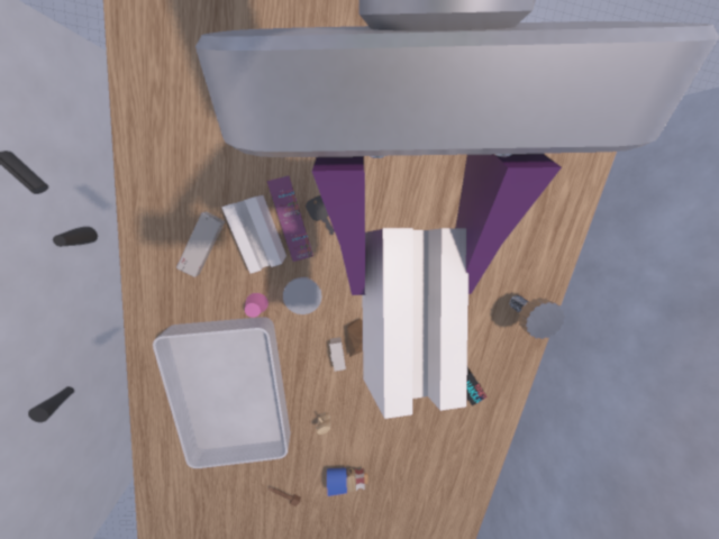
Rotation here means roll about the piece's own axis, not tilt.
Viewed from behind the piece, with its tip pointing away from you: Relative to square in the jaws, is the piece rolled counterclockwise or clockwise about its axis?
Counterclockwise
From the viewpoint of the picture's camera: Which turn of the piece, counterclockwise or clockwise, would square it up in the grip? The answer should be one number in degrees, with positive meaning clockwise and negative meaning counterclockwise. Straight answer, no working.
13
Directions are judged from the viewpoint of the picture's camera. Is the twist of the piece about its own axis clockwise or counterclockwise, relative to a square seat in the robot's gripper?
Counterclockwise
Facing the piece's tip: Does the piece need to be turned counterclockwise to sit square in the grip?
Yes
